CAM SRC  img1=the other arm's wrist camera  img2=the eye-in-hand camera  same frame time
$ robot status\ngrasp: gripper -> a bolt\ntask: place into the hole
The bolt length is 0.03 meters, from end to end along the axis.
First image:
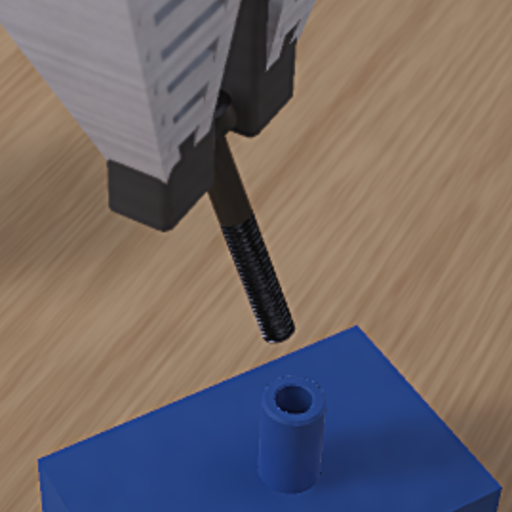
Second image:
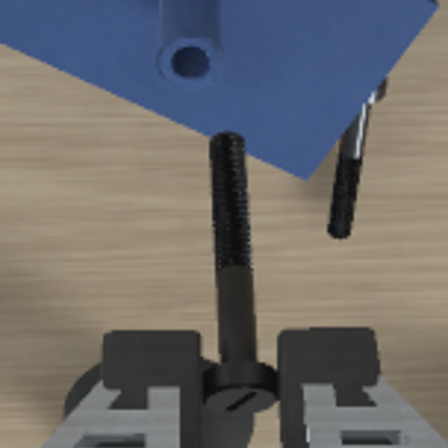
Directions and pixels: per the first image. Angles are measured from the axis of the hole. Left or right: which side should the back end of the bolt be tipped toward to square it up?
Right

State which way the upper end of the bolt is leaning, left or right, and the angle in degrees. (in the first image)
Left, 19 degrees

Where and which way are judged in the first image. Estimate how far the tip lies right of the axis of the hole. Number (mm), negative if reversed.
-2.2

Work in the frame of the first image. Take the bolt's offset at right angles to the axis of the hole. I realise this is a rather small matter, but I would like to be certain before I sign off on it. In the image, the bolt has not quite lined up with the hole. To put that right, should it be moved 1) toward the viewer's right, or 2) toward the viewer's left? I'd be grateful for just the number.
1

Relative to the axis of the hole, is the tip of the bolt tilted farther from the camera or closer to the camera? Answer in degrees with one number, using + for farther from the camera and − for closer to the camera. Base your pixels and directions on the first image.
-8

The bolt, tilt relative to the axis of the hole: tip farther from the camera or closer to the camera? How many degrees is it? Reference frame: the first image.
8 degrees closer

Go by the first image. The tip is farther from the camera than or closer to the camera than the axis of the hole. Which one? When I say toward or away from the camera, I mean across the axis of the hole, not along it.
closer

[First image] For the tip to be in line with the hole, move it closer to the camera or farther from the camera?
farther
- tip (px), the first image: (279, 332)
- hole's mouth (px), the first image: (294, 398)
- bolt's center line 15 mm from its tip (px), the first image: (239, 225)
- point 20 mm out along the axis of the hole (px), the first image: (303, 278)
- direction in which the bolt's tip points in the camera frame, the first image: [0.33, 0.83, 0.46]
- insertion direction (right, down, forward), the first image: [0.01, 0.78, 0.63]
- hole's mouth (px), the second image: (190, 63)
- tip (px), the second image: (226, 140)
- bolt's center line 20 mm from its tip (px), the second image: (235, 306)
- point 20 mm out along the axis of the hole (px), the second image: (189, 167)
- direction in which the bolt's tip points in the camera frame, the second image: [-0.05, -0.86, 0.51]
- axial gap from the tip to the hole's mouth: 14.6 mm
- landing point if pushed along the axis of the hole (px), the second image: (224, 67)
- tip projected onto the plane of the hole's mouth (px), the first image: (273, 418)

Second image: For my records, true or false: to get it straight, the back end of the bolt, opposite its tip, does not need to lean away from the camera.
True

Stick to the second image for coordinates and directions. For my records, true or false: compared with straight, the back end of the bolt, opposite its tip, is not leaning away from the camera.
False

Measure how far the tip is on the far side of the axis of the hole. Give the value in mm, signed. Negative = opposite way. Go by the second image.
+0.5
